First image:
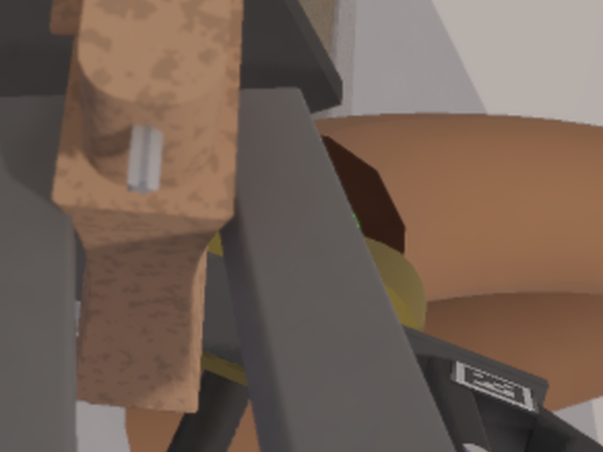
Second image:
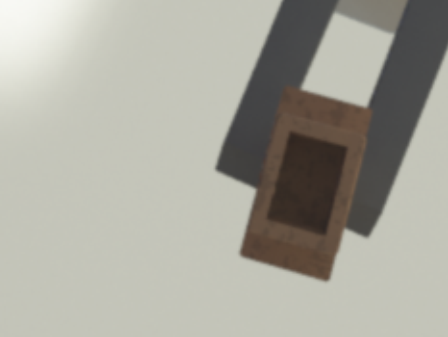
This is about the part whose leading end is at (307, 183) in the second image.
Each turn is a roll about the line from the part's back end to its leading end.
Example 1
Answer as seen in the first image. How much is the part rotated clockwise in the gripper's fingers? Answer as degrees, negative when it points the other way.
8

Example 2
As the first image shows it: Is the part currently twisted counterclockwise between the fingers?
No
